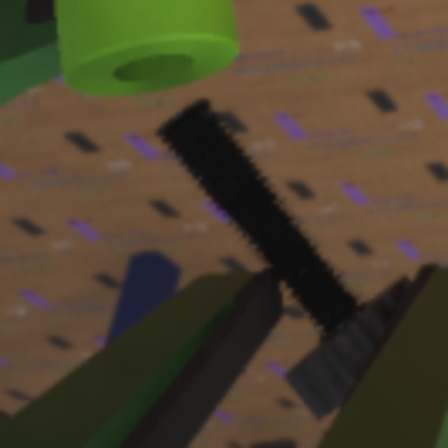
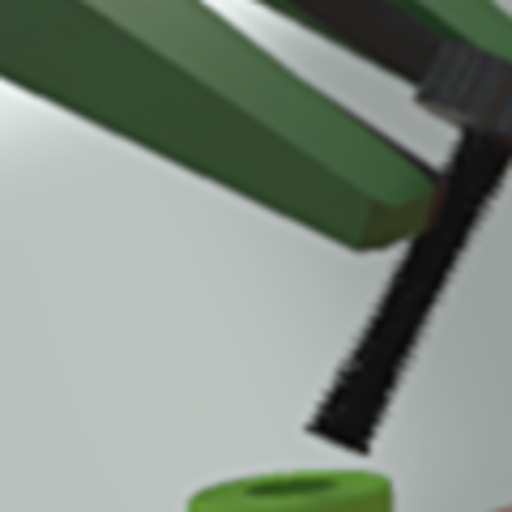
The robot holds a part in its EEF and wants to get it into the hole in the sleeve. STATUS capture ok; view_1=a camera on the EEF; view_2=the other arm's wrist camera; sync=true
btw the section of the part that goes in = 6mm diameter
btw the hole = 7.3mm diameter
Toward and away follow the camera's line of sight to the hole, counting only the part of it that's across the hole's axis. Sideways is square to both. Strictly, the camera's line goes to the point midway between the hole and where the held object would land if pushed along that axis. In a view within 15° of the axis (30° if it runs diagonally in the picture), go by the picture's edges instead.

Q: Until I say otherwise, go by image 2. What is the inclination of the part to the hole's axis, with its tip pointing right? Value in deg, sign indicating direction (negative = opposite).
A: -28
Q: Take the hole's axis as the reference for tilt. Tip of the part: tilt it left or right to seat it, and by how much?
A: Right by 28°
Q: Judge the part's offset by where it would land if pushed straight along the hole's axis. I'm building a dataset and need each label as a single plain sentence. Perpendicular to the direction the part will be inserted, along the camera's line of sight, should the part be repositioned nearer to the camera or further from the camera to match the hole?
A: It should be repositioned further from the camera.
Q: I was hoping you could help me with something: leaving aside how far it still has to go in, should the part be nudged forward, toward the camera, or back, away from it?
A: back
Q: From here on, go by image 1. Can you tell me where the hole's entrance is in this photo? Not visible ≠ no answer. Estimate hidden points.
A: (154, 68)
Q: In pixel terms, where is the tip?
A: (180, 115)
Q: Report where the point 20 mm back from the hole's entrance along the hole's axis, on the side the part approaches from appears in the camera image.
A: (180, 269)
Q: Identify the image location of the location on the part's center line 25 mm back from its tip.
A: (332, 307)
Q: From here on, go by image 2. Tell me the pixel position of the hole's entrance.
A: (292, 487)
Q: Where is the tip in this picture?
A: (335, 443)
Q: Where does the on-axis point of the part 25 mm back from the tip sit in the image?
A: (480, 160)
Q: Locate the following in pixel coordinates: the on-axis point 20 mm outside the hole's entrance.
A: (289, 239)
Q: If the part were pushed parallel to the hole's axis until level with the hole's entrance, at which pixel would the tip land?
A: (336, 492)
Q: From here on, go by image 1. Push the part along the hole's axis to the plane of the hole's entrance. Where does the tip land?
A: (175, 79)
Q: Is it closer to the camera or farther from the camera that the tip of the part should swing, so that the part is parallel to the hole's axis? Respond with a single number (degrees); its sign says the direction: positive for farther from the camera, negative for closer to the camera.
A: 8
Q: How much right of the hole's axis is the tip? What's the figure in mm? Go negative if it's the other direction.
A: 1.8
